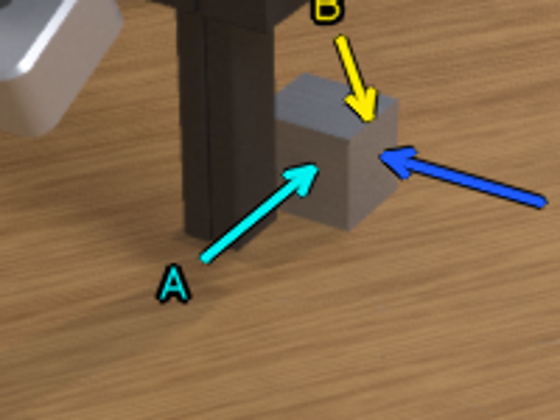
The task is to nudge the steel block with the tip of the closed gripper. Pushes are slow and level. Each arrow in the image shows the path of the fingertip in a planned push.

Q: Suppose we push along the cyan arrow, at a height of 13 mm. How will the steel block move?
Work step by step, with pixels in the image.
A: The push goes from (205, 257) to (311, 169).
In the image, it goes mostly right.
The center of mass is at (326, 151). Projected to the push's height, it's at (326, 157).
The push's line passes through the center of mass.
Pushing right, through the center of mass, slides it with almost no turn.
Answer: It slides along with almost no turn.
